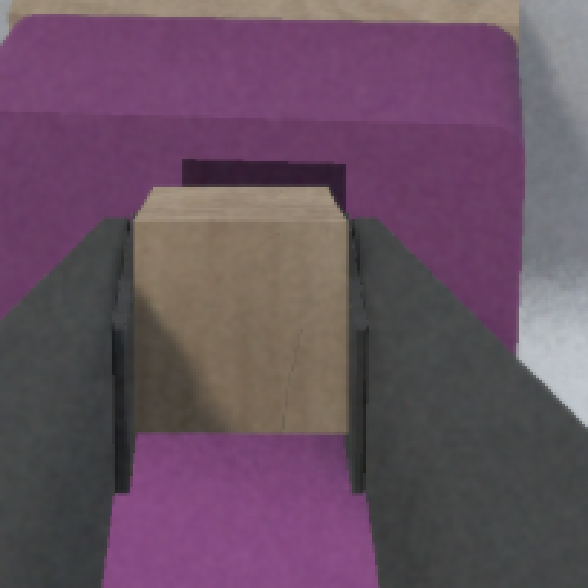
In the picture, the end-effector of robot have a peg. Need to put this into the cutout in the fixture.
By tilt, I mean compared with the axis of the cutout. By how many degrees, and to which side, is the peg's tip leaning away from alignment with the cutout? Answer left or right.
2 degrees, left
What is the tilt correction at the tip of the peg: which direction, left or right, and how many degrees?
Right, 2°
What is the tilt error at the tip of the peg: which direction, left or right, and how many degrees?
Left, 2°
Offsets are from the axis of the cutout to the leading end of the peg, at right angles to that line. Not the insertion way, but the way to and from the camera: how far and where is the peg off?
6.3 mm too close to the camera
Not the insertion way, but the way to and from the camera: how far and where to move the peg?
6.3 mm farther from the camera
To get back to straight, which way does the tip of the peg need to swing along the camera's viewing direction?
Toward the camera
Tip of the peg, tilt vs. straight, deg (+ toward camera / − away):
-22°
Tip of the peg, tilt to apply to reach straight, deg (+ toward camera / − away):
22°
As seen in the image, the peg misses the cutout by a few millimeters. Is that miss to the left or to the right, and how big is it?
To the left, 1.5 mm
